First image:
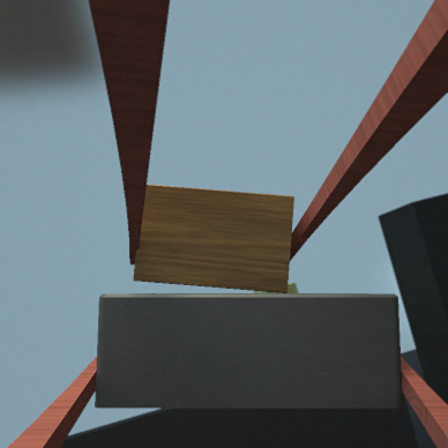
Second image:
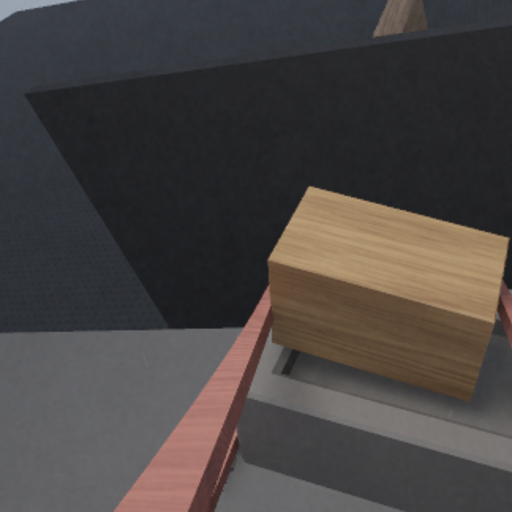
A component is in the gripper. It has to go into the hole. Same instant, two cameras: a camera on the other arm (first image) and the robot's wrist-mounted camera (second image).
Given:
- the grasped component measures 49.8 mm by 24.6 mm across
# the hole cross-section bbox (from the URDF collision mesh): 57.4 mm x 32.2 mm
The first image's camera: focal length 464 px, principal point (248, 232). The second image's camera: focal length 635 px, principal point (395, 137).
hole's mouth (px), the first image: (234, 293)
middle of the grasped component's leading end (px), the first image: (212, 285)
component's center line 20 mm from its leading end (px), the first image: (217, 228)
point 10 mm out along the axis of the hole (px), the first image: (234, 264)
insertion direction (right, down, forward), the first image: [0.00, 0.99, -0.13]
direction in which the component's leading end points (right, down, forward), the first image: [-0.08, 0.99, -0.08]
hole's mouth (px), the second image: (409, 344)
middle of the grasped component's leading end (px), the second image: (382, 330)
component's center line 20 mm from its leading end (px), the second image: (389, 280)
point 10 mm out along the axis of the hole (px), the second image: (411, 319)
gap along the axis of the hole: 2.7 mm
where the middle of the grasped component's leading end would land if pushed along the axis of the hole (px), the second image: (382, 337)
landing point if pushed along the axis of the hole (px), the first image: (212, 293)

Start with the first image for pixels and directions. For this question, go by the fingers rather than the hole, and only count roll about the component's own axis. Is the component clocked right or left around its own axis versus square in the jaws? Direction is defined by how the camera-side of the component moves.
left

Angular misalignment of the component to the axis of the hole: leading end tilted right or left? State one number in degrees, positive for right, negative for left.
-4

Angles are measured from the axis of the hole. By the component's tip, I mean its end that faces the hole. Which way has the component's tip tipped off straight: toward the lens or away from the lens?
Away from the lens, by 3°.

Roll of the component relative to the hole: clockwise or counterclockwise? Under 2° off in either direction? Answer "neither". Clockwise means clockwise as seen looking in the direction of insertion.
neither

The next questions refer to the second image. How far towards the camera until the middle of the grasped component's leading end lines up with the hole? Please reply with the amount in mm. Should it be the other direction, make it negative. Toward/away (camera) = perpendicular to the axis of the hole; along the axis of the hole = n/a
+1.9

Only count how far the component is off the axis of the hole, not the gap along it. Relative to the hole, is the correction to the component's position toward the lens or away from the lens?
Toward the lens
